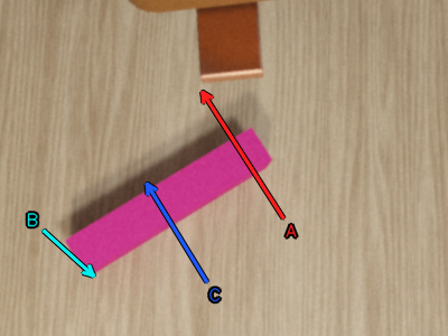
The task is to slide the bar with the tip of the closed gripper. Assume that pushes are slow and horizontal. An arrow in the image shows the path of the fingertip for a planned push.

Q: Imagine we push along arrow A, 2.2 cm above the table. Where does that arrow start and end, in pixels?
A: From (283, 217) to (202, 92)

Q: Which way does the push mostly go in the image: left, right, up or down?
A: up

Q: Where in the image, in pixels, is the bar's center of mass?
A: (170, 202)

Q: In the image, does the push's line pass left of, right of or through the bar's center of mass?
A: Right of it

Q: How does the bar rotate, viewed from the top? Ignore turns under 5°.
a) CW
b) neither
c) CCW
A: c
